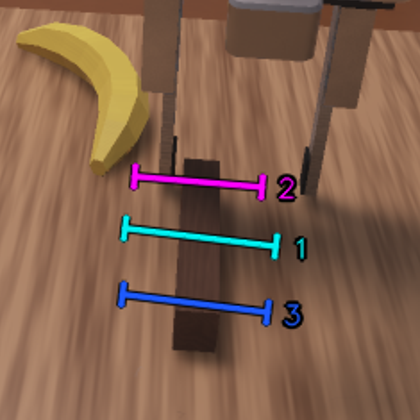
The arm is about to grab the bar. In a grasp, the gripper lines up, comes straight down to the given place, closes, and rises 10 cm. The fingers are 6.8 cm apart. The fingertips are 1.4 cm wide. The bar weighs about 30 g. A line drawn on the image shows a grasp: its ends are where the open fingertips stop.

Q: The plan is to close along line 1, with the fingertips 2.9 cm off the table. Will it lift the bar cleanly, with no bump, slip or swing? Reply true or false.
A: false
